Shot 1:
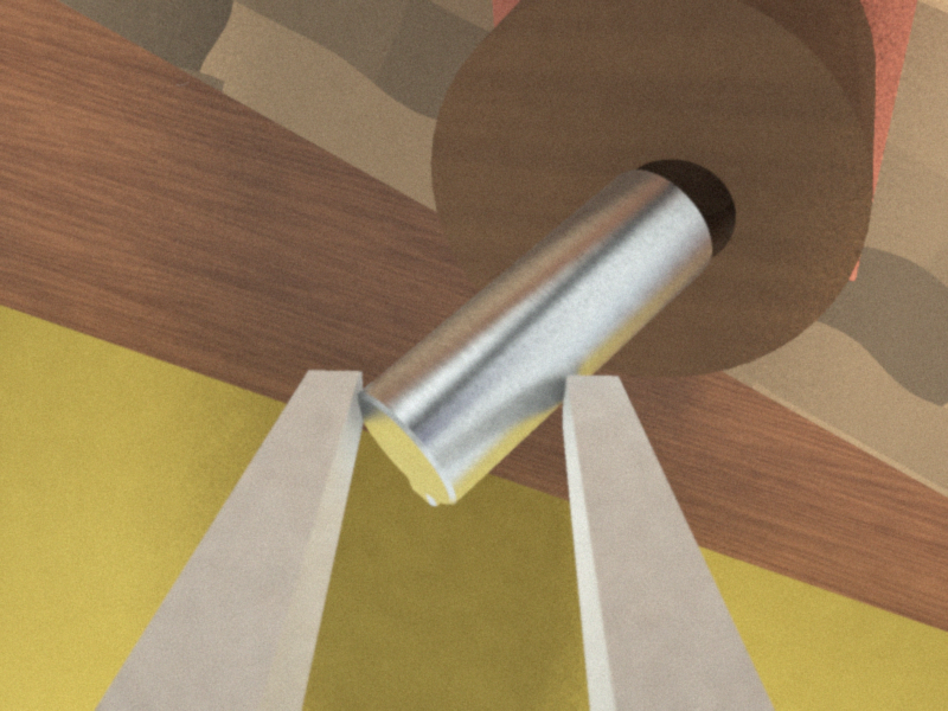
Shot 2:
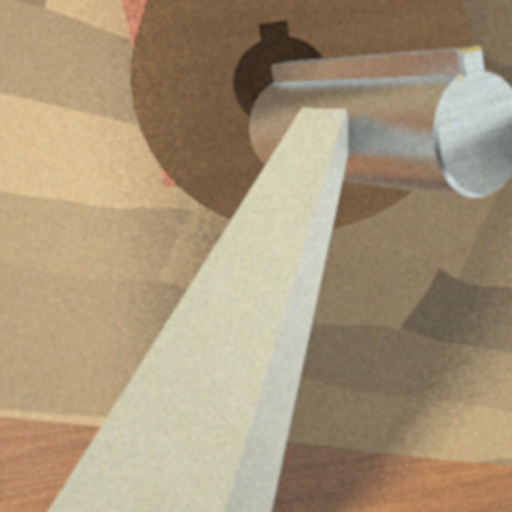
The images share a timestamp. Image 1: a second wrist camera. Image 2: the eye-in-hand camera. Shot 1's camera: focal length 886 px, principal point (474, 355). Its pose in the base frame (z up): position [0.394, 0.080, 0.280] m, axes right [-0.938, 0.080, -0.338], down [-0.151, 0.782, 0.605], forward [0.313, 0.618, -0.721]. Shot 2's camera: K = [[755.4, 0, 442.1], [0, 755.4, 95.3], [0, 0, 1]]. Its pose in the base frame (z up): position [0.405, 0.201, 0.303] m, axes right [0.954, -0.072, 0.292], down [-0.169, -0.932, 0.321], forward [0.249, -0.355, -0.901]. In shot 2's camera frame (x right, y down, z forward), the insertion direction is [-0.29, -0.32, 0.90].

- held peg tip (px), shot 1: (662, 222)
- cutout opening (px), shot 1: (672, 215)
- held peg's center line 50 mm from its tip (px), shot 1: (408, 446)
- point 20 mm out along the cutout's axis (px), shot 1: (648, 284)
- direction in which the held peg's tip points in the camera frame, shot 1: [0.71, -0.62, 0.33]
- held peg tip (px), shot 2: (291, 126)
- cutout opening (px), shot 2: (282, 82)
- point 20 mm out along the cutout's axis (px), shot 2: (293, 116)
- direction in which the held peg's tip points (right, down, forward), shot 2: [-0.68, 0.01, 0.73]
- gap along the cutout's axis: 11 mm
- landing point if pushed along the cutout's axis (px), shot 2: (285, 106)
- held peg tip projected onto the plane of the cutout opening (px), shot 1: (675, 185)
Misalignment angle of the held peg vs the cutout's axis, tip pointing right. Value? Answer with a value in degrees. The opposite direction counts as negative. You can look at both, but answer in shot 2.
-30
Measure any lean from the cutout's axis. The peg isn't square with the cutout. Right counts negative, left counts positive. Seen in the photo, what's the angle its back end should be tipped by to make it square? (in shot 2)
30°
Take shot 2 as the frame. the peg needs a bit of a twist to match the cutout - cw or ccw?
ccw
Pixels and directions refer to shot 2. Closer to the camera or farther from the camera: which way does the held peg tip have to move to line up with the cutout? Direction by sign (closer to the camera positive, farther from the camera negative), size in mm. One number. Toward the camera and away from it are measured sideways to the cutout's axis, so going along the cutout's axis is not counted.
5
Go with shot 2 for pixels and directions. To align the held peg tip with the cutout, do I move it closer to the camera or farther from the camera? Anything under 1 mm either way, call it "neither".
closer
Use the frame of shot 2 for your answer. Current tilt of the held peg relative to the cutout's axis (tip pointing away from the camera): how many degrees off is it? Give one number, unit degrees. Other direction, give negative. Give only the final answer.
10
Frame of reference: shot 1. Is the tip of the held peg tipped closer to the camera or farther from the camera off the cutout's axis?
closer
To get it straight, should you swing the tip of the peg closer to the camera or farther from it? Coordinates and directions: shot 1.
farther
